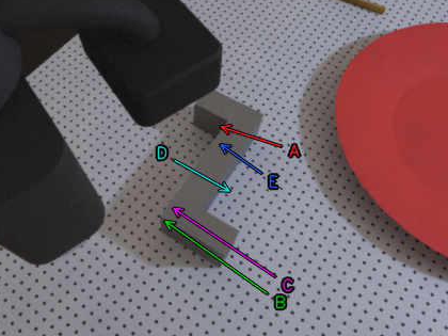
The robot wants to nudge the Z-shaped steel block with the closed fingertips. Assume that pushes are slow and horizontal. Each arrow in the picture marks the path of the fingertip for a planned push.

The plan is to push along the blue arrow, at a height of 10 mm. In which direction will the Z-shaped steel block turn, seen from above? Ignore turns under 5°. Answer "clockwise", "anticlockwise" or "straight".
anticlockwise

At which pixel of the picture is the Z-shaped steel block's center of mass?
(213, 171)
